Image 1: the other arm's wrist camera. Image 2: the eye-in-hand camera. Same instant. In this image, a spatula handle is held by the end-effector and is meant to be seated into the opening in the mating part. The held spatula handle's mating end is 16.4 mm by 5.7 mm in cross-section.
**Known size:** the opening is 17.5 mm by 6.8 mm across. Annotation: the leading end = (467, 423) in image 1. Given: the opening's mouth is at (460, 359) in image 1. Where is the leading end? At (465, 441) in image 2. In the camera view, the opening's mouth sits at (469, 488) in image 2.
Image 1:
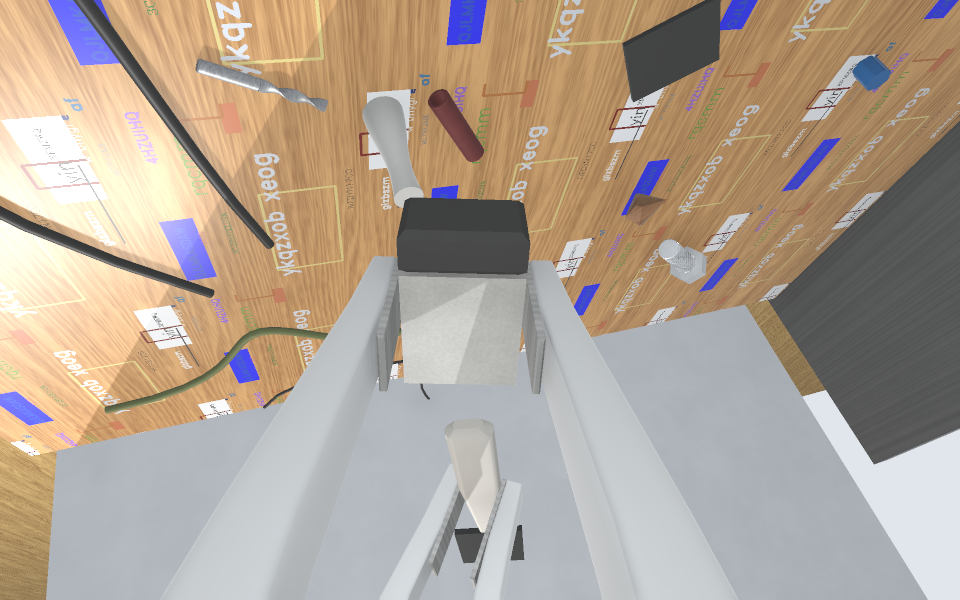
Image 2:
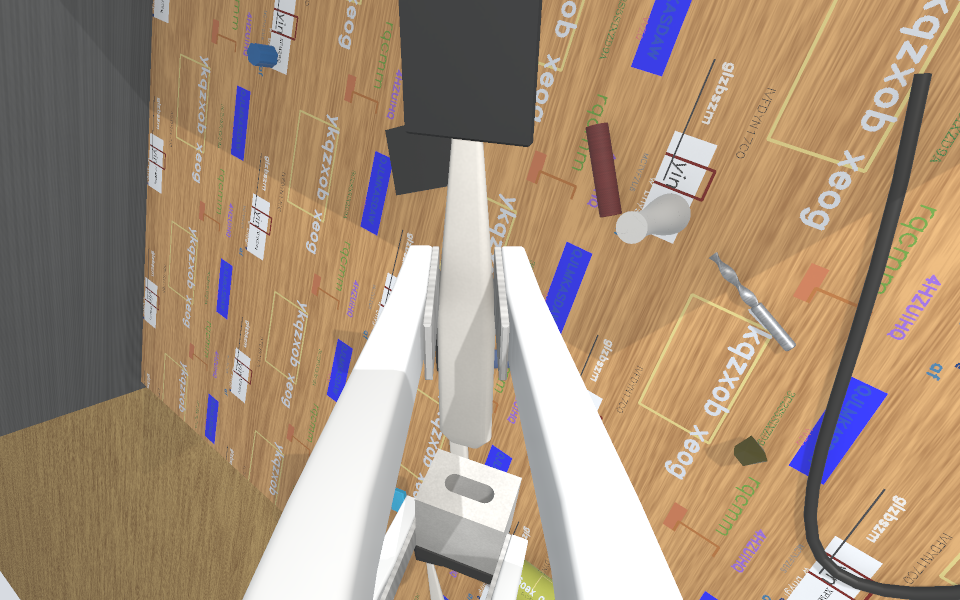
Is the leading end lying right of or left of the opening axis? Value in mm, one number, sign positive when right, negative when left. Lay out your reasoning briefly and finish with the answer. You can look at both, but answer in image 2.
Leading end at (465, 441), opening at (469, 488)
Gap along the axis ≈ 27.4 mm
Pushed straight in, it lands at (461, 486)
Its miss has a component of 8.1 px left
Scale that way ≈ 2.94 px/mm
Offset = 8.1 / 2.94 = 2.8 mm
=> -2.8
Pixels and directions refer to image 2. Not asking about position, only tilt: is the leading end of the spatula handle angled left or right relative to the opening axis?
Right
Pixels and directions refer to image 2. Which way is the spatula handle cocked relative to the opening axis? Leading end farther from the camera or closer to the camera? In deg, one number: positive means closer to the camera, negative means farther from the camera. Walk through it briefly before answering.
If it were straight, the spatula handle would be seen about 32° from end-on
It's seen about 46° from end-on
Its tail end leans 46 - 32 = 14° farther from the camera, so its leading end points closer to the camera
=> 14
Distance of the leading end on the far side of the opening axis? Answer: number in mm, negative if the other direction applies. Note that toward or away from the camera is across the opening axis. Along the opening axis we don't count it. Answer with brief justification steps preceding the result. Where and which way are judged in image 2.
Image 2: leading end at (465, 441), opening at (469, 488)
Image 1: leading end at (467, 423), opening at (460, 359)
Let g be the gap along the axis, d the offset away from image 2's camera, and s the offset to the right in image 2
s ≈ -2.8 mm
In image 2 it looks 13.3 mm out along the axis: 0.47 g + 0.88 d + 0.01 s = 13.3
In image 1 it looks 20.5 mm out along the axis: 0.74 g - 0.65 d - 0.18 s = 20.5
Solving: g = 27.4 mm, d = 0.5 mm
=> 0.5
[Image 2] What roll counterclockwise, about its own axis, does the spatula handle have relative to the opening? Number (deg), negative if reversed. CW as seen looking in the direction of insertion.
-1
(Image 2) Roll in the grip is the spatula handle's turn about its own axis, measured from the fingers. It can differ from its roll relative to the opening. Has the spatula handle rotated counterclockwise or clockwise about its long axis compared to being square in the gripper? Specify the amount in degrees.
Clockwise, 21°
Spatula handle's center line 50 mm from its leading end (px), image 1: (480, 488)
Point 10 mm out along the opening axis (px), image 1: (460, 384)
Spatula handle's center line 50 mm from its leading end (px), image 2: (466, 301)
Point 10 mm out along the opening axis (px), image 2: (470, 473)
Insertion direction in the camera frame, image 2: [-0.06, 0.72, 0.69]
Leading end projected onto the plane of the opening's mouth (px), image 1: (470, 360)
